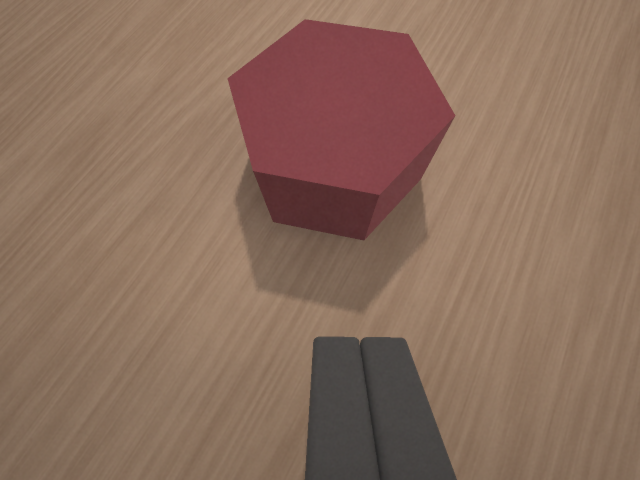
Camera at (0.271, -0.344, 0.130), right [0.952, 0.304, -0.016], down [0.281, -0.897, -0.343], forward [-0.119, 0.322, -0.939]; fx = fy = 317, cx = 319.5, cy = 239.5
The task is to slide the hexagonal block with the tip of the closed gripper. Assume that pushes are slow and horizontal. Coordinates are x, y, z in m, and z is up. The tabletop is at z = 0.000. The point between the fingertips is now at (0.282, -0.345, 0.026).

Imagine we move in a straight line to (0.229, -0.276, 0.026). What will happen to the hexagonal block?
It slides, and turns clockwise by about 20° (seen from above).

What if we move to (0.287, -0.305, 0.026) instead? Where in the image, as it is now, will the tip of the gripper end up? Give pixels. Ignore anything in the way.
(404, 255)
